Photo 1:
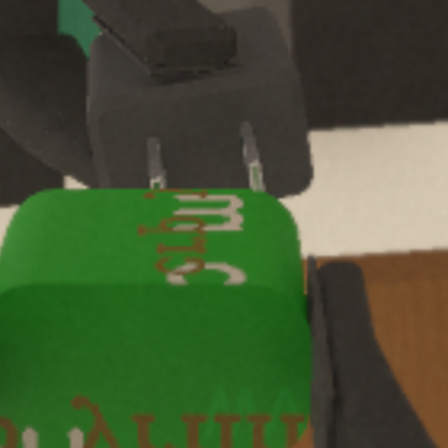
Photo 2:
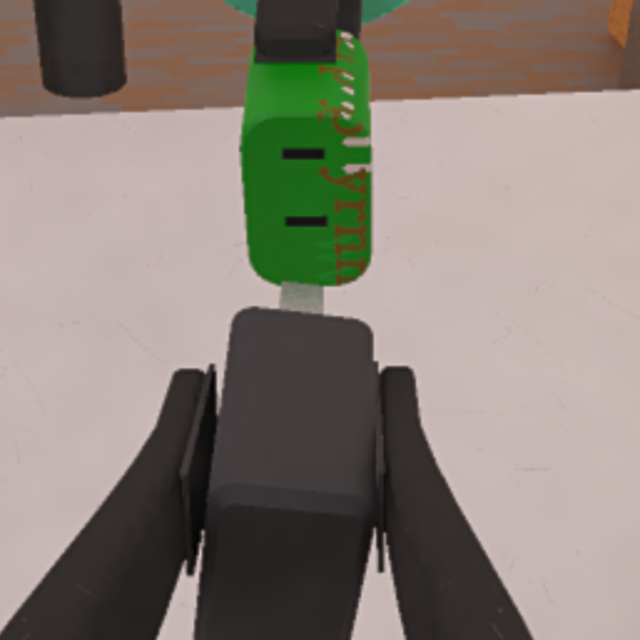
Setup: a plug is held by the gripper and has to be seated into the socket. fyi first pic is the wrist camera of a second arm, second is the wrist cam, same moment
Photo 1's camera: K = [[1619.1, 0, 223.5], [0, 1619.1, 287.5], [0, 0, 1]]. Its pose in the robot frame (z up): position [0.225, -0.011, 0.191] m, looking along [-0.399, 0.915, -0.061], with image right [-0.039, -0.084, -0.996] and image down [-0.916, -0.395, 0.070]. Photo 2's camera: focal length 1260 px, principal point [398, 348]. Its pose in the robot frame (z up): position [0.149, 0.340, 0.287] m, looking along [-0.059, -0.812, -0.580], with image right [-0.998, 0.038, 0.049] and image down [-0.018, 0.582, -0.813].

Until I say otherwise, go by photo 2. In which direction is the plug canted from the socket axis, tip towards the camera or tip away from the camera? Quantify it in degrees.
3.6 deg away
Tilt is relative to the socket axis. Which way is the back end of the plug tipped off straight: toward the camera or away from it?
The back end is tipped toward the camera.
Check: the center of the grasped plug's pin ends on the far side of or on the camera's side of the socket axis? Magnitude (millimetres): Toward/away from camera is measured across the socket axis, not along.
9.6 mm to the far side
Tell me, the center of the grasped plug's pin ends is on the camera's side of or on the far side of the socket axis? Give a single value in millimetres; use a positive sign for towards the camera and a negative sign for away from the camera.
-9.6
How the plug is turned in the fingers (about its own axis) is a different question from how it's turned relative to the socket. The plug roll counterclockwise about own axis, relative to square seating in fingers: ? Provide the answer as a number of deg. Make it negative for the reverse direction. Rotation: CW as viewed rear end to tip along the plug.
-8.8
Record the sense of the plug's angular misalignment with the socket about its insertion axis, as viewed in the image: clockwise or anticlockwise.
clockwise
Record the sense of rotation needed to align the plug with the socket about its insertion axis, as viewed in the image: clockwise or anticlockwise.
anticlockwise
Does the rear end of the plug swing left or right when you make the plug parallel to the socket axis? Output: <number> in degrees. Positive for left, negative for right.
-0.6
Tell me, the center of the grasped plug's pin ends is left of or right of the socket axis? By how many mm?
0.3 mm left
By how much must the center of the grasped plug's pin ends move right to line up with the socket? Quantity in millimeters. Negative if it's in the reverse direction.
0.3
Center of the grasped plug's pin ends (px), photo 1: [208, 194]
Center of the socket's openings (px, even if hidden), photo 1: [124, 266]
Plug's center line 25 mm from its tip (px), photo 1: [199, 132]
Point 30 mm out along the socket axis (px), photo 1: [137, 179]
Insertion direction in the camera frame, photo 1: [0.00, 0.40, -0.92]
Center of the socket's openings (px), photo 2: [304, 188]
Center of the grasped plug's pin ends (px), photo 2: [297, 321]
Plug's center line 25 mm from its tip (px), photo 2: [290, 429]
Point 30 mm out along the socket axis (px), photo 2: [300, 306]
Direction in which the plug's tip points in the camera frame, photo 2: [-0.03, -0.60, 0.80]
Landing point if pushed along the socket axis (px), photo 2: [301, 237]
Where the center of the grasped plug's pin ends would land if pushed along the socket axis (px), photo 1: [207, 259]
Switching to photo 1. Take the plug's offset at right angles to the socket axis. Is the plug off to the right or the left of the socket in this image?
The right
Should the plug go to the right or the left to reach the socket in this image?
The left
